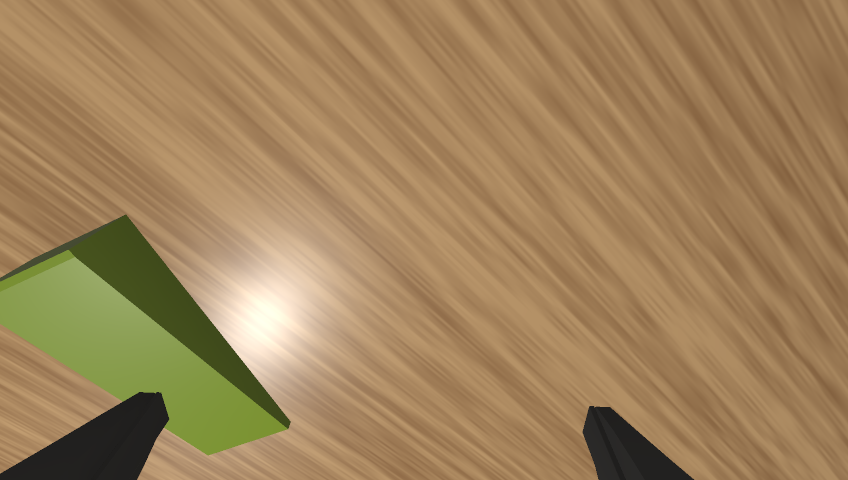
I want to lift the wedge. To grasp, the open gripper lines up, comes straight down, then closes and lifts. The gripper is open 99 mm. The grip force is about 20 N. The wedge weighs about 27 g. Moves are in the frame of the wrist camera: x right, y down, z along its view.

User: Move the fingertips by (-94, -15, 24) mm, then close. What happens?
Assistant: It's held firmly, and lifts cleanly.

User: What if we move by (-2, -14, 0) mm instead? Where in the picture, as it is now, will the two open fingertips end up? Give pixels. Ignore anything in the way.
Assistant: (157, 345) and (576, 359)
